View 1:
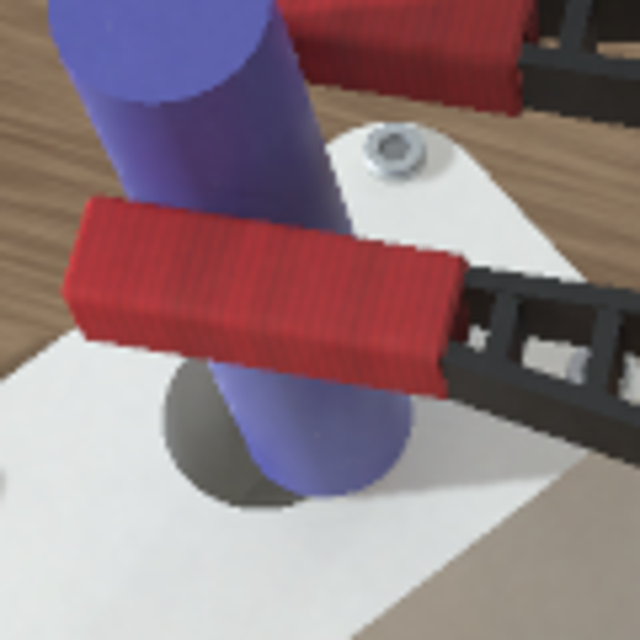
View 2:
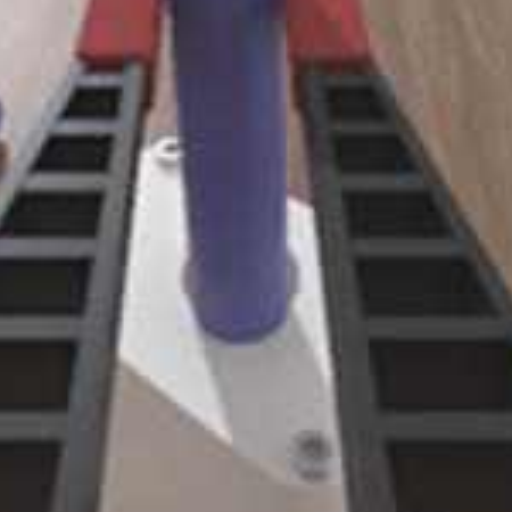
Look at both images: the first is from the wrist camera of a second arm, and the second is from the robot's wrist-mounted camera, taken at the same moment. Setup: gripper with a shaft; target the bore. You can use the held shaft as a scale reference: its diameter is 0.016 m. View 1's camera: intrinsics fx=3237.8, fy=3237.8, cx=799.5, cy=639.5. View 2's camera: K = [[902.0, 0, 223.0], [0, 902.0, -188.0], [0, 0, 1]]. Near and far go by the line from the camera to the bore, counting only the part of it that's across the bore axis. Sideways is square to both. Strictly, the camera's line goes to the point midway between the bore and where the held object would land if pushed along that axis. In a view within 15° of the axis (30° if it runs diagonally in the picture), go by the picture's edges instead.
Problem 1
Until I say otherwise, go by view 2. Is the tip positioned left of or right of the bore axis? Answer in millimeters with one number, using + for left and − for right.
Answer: 0.1
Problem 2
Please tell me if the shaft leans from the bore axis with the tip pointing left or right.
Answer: Right
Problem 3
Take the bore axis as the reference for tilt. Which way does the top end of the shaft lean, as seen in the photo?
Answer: Left
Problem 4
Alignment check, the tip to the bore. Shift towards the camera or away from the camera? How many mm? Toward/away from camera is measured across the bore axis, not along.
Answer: Away, 6.3 mm
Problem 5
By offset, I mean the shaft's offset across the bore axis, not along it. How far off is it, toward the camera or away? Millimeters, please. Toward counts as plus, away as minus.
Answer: +6.3 mm
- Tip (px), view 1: (328, 419)
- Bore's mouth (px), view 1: (267, 412)
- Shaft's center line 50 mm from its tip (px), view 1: (233, 184)
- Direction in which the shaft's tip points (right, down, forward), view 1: [0.01, 0.31, 0.95]
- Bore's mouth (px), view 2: (240, 274)
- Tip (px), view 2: (240, 300)
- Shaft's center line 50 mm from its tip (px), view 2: (226, 33)
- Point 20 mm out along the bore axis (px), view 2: (240, 178)
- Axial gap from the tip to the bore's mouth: 1.3 mm
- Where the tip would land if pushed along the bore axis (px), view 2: (240, 306)
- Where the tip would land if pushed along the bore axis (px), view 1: (330, 424)
